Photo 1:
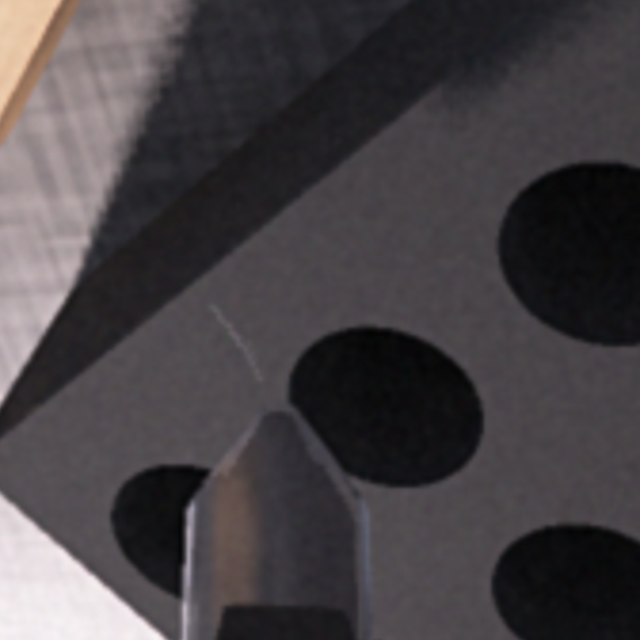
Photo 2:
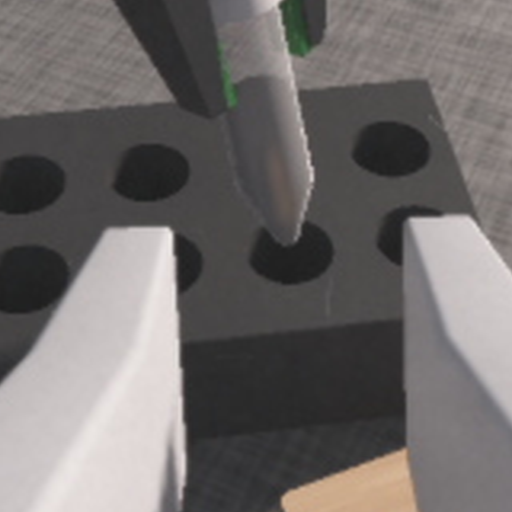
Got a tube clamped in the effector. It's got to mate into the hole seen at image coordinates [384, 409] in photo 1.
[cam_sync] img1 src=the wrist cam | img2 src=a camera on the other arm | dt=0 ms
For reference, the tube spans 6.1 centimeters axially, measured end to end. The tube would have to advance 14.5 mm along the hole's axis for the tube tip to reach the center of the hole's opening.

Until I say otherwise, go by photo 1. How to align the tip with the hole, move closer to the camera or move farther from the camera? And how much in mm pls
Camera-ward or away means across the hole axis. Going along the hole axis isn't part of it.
farther, 6 mm

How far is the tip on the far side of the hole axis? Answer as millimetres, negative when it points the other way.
-6

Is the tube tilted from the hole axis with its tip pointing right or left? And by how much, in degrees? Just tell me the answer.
left, 16 degrees

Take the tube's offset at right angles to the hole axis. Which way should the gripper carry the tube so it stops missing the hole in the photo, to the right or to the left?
It should carry it to the right.

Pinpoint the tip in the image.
(278, 418)

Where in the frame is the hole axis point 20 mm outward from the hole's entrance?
(328, 545)

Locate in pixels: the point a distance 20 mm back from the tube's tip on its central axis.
(277, 579)

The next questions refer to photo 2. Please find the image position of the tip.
(287, 240)

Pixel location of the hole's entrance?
(289, 250)

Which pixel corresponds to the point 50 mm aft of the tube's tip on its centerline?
(238, 16)

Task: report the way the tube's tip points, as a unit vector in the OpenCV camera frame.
[0.18, 0.86, 0.47]

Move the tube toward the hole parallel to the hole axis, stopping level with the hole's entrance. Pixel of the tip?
(286, 288)

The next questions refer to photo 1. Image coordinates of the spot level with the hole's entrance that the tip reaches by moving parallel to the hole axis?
(323, 324)

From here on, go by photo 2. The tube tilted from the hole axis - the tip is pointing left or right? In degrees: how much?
right, 11 degrees

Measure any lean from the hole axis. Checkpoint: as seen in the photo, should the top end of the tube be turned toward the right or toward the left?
right
